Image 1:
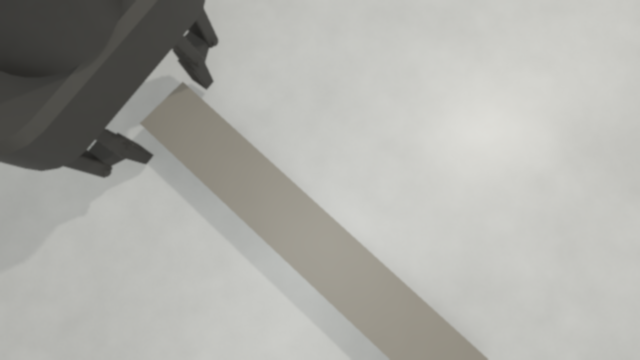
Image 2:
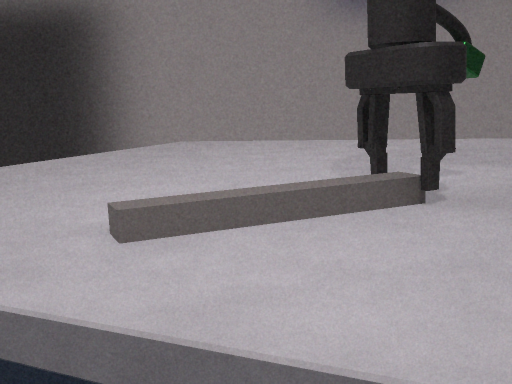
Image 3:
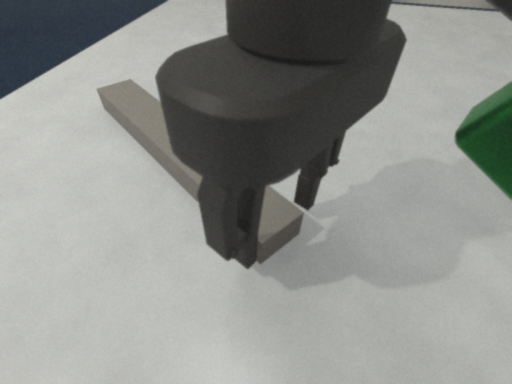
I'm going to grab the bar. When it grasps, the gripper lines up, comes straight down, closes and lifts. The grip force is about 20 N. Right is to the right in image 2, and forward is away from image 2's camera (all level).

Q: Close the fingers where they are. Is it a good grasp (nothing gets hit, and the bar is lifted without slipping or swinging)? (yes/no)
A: no
